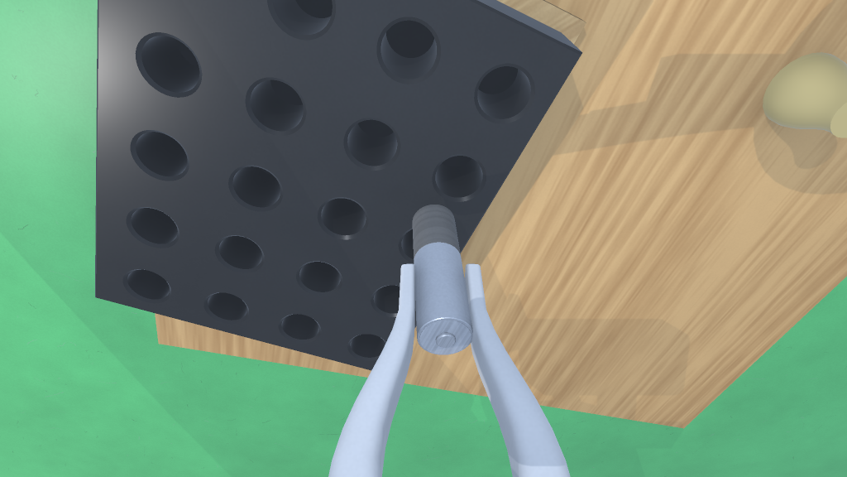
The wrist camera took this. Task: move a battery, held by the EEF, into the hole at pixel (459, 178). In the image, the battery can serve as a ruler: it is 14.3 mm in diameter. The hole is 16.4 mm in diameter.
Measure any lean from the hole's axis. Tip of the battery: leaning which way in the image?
Left
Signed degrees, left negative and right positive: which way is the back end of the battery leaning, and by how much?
+2°
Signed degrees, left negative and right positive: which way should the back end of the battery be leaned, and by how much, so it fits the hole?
-2°
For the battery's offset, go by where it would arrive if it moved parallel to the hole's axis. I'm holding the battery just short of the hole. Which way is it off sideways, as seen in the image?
Left.
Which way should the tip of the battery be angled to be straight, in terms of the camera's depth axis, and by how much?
Away from the camera, 2°
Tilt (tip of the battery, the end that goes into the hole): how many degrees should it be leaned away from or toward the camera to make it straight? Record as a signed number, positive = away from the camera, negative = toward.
2°
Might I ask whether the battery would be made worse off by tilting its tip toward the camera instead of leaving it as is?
Yes
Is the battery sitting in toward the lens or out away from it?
out
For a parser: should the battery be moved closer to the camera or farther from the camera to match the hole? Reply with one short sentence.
It should be moved closer to the camera.
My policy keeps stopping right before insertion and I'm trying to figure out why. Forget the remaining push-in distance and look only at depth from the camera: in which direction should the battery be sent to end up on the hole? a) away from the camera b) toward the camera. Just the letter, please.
b
